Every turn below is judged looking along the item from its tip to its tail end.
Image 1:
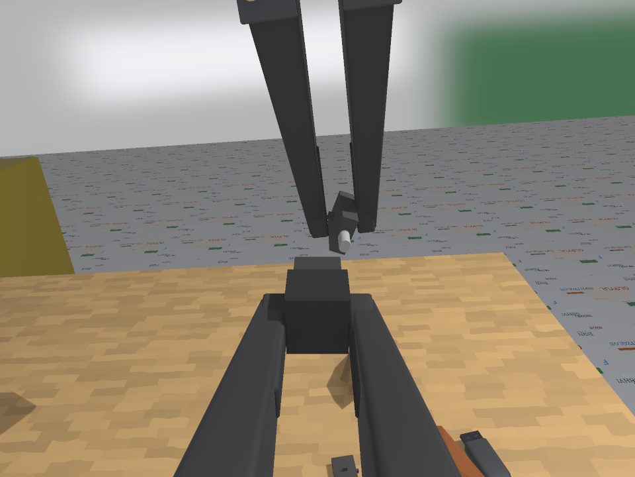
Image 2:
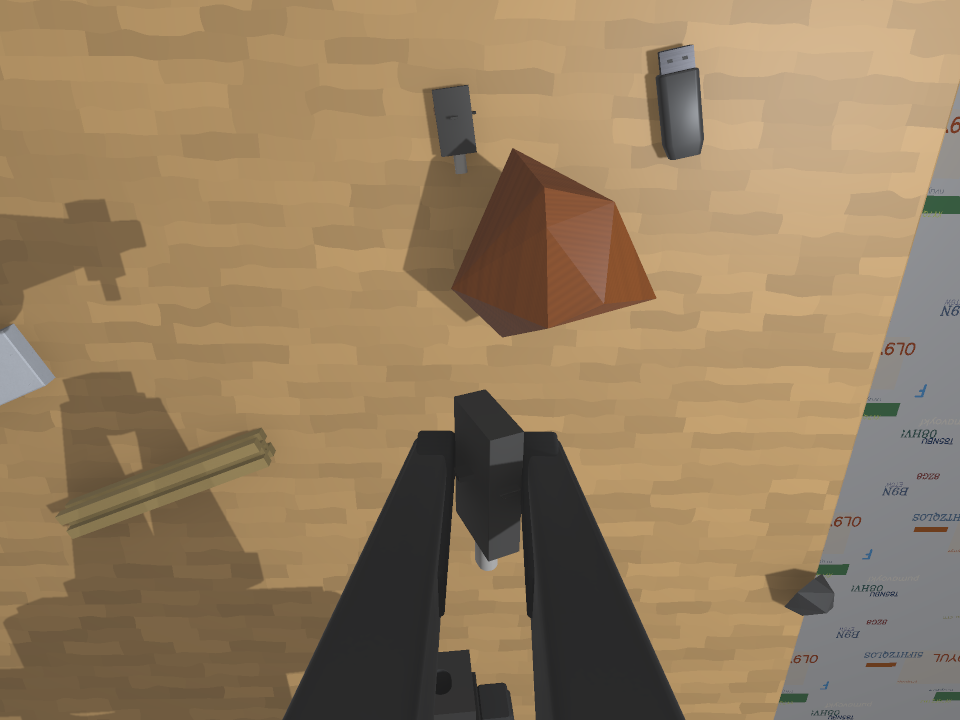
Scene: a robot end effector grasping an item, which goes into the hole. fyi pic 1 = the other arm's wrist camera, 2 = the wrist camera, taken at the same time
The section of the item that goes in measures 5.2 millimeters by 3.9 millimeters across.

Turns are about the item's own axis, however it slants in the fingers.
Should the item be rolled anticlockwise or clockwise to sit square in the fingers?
anticlockwise
